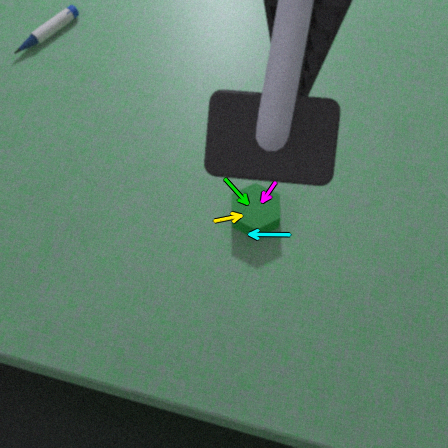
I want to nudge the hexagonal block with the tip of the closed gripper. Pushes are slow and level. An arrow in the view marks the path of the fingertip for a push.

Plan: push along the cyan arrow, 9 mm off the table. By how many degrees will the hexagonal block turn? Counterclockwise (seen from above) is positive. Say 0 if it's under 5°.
-23
